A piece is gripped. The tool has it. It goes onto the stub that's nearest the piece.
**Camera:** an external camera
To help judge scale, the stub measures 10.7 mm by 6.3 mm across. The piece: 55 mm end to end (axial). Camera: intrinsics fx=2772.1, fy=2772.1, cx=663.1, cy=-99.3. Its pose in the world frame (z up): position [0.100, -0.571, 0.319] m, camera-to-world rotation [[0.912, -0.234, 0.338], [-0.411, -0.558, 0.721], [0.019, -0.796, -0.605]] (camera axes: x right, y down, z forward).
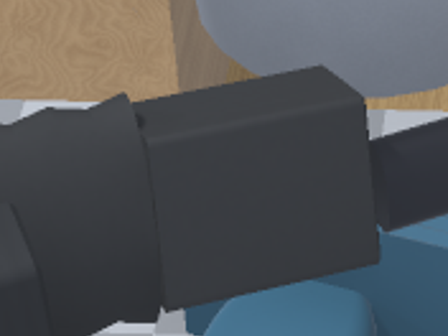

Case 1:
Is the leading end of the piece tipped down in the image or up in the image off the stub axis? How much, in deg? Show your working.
Leading end at [352, 162]
30 mm back along its center line: [52, 227]
If it were straight, that would be at [54, 250]
The difference has a component of 23.4 px up in the image
At about 10.57 px/mm, that's 23.4 / 10.57 = 2.2 mm
Its back end leans asin(2.2 / 30) = 4° that way, so its leading end points down in the image
So: 4° down

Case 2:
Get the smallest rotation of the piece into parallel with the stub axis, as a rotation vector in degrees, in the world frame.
[0, -5, 0]

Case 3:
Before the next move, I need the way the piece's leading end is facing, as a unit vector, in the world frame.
[1.00, 0.01, -0.09]

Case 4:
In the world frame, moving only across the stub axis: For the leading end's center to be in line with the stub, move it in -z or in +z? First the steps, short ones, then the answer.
Move down in the image ≈ 3.0 mm, along [0.01, -0.70, -0.72]
Move away from the camera ≈ 2.9 mm, along [-0.02, 0.72, -0.70]
z: 3.0 × -0.72 + 2.9 × -0.7 = -4.2 mm
So: -z

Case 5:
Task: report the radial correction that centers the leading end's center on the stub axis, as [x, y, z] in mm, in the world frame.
[0.0, 0.0, -4.2]

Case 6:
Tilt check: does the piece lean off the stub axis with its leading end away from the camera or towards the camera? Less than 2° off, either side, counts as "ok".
away

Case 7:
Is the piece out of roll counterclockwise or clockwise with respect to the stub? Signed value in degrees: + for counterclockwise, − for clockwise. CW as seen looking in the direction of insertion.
23

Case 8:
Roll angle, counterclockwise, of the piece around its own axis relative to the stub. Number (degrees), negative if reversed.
23

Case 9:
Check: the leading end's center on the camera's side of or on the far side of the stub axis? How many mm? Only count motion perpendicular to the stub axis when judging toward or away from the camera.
2.9 mm to the camera's side

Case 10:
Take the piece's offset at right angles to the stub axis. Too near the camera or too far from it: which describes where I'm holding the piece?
Too near the camera.

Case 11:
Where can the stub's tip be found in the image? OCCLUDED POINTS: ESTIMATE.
[377, 187]

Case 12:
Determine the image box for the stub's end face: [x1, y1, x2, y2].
[365, 140, 389, 233]

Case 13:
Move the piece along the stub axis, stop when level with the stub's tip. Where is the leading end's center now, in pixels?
[375, 155]

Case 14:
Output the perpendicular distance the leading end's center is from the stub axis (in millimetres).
4.2
